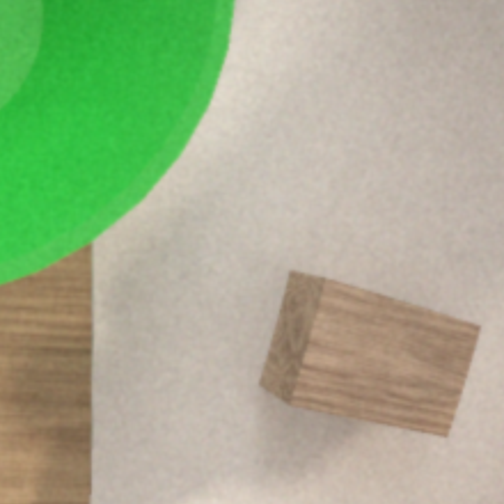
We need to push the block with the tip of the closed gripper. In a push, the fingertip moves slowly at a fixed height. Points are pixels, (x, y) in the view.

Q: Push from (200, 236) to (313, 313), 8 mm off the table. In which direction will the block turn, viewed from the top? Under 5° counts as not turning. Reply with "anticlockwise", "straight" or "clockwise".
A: straight
